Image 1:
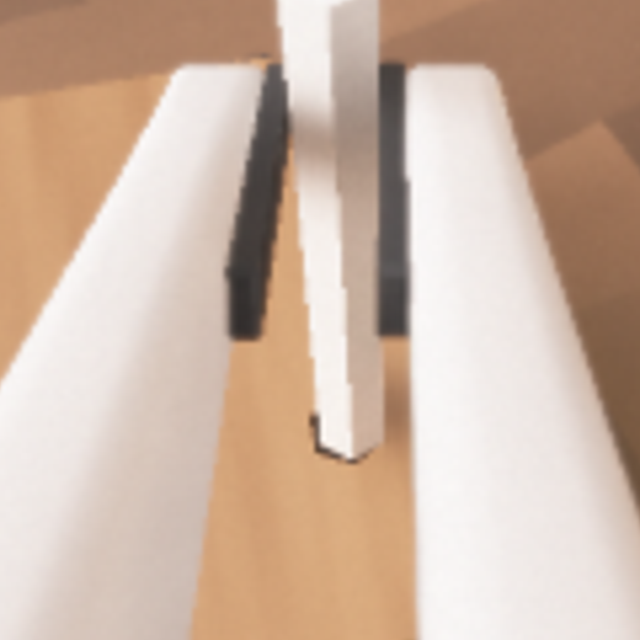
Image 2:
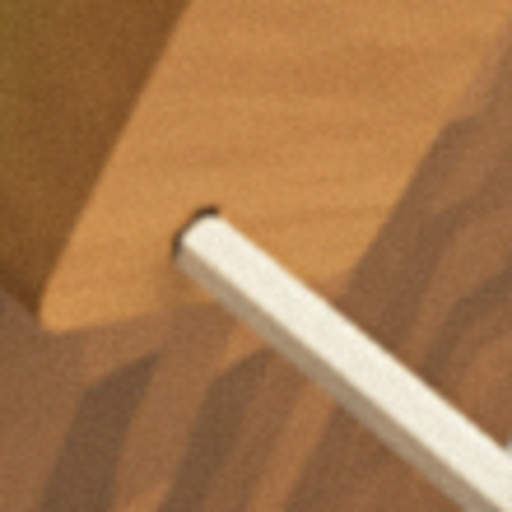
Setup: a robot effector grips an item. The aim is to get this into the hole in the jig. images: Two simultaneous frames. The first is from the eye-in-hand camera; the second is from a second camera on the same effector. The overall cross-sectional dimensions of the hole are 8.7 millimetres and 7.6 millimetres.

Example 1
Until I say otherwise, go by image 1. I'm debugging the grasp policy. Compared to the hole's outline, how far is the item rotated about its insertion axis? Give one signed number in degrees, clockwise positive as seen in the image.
11.4°
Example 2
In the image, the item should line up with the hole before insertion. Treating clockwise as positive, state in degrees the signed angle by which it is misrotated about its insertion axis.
+11.4°
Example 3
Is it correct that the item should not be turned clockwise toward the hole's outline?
Yes
